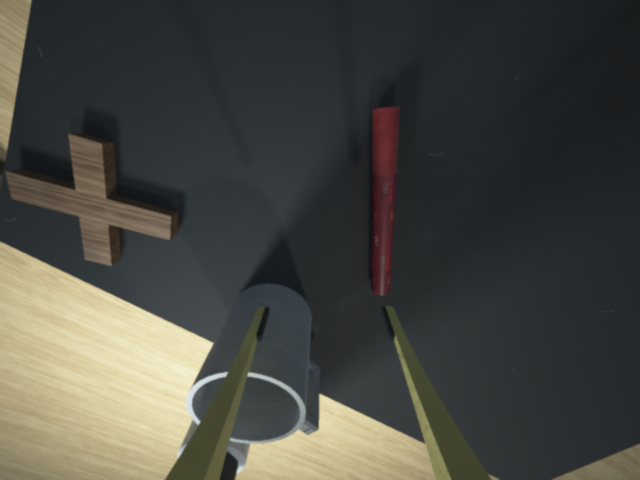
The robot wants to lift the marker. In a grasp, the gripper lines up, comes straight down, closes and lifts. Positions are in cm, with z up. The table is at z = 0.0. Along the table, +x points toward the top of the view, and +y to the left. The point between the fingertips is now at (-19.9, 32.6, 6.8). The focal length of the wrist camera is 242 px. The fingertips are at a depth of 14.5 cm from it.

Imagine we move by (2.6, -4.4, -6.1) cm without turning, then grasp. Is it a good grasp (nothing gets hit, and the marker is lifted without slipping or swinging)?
Yes
